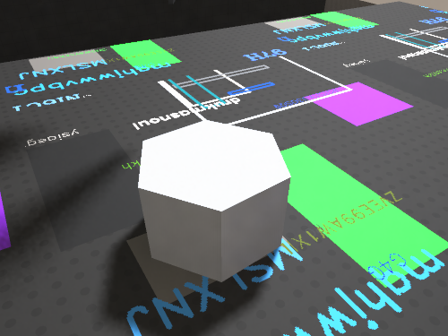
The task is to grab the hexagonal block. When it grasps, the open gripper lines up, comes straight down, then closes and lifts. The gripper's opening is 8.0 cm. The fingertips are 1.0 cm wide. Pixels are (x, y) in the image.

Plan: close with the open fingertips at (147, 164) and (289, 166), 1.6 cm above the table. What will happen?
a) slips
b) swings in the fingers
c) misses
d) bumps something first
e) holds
a
